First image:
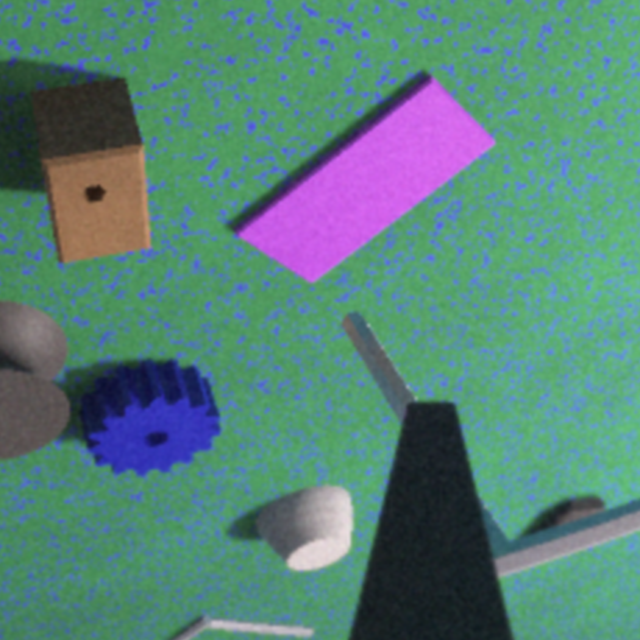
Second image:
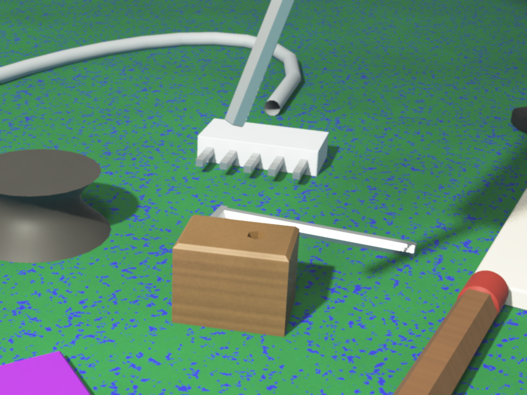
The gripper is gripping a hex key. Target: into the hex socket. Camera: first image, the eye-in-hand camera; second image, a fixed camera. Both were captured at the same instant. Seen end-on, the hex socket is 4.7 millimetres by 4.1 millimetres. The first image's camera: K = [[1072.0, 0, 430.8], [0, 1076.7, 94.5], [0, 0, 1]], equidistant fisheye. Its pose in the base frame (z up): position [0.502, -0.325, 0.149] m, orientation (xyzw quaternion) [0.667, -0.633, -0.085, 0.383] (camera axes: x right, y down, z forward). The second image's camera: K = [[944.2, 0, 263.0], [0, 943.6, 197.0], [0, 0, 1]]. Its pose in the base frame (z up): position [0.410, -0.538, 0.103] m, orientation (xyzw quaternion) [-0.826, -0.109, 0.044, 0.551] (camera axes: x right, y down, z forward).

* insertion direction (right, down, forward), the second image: [-0.05, 0.92, 0.39]
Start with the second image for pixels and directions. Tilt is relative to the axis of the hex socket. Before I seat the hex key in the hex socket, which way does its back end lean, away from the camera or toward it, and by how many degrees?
Toward the camera, by 2 degrees.
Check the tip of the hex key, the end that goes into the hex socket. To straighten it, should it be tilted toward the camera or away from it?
Toward the camera
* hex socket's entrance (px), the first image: (93, 194)
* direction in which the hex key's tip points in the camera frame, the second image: [-0.36, 0.84, 0.40]
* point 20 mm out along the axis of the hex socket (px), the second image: (260, 154)
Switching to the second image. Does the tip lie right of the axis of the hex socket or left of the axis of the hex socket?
left
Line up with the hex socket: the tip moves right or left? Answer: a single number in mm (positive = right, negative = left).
6
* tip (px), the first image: (352, 320)
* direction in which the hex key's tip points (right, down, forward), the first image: [-0.38, -0.34, 0.86]
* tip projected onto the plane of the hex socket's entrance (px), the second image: (227, 310)
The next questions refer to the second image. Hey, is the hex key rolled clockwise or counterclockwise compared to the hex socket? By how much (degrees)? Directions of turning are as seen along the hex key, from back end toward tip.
0°
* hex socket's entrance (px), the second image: (256, 235)
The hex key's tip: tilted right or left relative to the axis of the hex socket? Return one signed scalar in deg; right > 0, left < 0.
-18
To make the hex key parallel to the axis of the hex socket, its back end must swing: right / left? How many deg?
left, 18°
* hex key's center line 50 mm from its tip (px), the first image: (479, 522)
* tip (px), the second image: (234, 122)
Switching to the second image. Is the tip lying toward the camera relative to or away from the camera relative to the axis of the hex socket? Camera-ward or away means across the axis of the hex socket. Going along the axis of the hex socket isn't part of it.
toward
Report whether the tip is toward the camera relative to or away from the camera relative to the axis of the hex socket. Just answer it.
toward
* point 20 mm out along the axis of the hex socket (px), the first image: (112, 276)
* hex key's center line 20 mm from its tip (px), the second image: (274, 21)
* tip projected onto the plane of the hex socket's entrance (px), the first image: (284, 160)
